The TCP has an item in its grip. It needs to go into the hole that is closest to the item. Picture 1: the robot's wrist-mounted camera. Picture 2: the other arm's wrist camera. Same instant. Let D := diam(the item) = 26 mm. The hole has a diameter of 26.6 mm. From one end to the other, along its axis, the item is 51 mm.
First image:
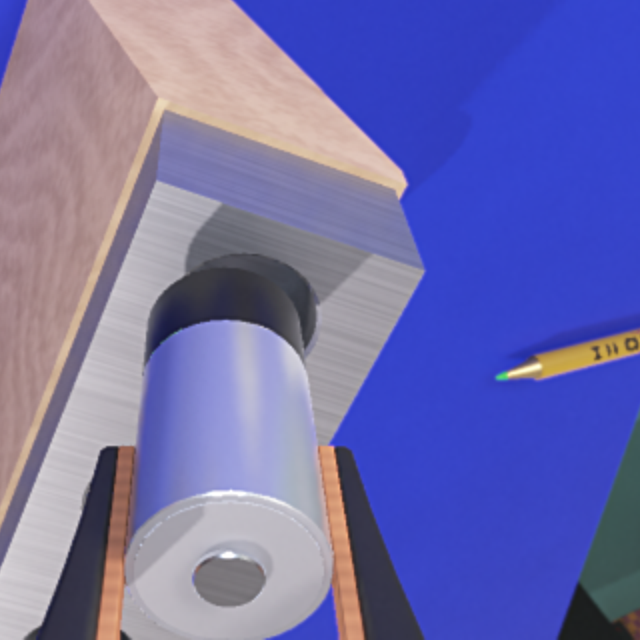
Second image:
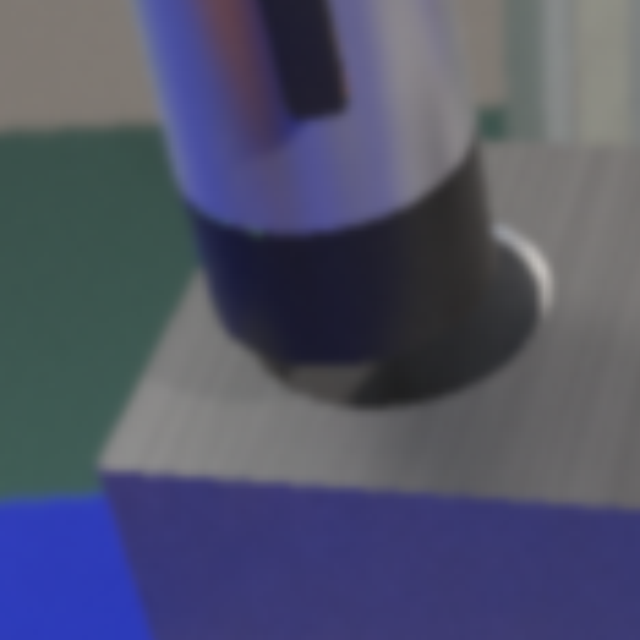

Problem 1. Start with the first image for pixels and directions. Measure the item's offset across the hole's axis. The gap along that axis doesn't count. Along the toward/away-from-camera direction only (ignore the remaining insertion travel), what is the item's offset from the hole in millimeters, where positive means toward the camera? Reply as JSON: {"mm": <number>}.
{"mm": 3.3}
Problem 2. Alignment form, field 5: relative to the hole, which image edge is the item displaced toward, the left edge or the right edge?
Left edge
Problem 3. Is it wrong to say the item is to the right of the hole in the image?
Yes
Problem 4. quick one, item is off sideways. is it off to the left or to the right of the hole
to the left
